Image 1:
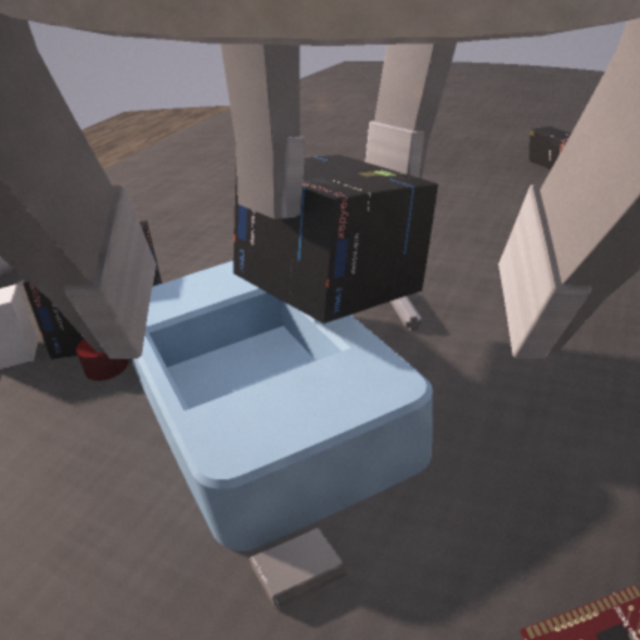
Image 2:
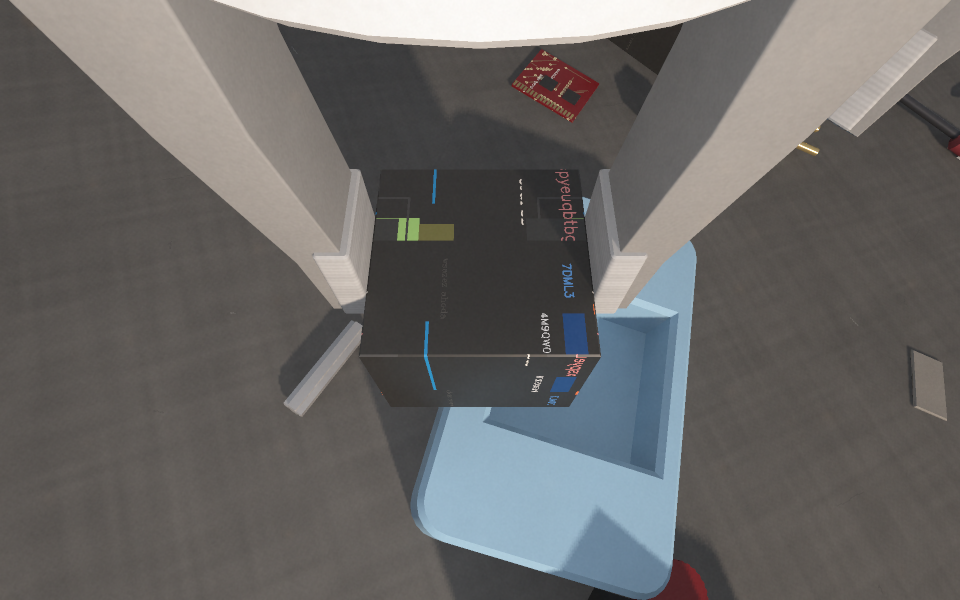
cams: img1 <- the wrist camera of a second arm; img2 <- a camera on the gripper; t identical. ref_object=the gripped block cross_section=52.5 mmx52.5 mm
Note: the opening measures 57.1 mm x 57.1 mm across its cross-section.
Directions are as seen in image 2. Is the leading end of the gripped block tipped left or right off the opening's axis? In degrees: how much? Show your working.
Leading end at [480, 325]
30 mm back along its center line: [480, 280]
If it were straight, that would be at [502, 286]
The difference has a component of 21.6 px left
At about 3.71 px/mm, that's 21.6 / 3.71 = 5.8 mm
Its rear end leans asin(5.8 / 30) = 11° that way, so its leading end points right
Answer: Right, 11°
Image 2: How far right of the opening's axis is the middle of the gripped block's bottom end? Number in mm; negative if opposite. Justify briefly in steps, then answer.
Leading end at [480, 325], opening at [589, 362]
Gap along the axis ≈ 7.9 mm
Pushed straight in, it lands at [475, 334]
Its miss has a component of 113.3 px left
Scale that way ≈ 2.85 px/mm
Offset = 113.3 / 2.85 = 39.8 mm
Answer: -39.8
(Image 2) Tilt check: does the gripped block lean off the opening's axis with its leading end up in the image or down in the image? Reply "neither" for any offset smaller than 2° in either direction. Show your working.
Leading end at [480, 325]
30 mm back along its center line: [480, 280]
If it were straight, that would be at [502, 286]
The difference has a component of 5.2 px up in the image
At about 3.41 px/mm, that's 5.2 / 3.41 = 1.5 mm
Its rear end leans asin(1.5 / 30) = 3° that way, so its leading end points down in the image
Answer: Down
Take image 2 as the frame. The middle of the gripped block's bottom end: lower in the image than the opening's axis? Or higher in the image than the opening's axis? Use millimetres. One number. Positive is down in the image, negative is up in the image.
-7.4
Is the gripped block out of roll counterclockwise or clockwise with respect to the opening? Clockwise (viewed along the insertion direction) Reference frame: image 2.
Counterclockwise
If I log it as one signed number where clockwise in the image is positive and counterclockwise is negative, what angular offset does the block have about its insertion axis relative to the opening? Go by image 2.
-15°
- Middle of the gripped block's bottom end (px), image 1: [327, 282]
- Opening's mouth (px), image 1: [237, 337]
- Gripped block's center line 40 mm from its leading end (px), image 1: [336, 182]
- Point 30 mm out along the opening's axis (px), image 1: [223, 264]
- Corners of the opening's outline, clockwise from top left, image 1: [147, 328], [276, 284], [342, 347], [188, 405]
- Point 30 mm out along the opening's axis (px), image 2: [630, 332]
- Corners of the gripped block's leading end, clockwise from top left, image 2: [403, 255], [556, 255], [568, 407], [391, 407]
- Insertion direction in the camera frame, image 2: [-0.19, 0.40, 0.90]
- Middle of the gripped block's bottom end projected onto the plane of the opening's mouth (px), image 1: [329, 300]
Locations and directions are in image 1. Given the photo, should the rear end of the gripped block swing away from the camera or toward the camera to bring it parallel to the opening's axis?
Toward
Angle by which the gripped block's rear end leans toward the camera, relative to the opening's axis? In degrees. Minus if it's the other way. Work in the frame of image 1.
-4
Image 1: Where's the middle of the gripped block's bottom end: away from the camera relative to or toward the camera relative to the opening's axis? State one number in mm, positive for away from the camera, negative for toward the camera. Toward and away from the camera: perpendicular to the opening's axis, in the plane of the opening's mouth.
16.9
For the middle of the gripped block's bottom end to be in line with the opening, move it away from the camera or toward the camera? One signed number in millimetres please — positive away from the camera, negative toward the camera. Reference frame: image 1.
-16.9
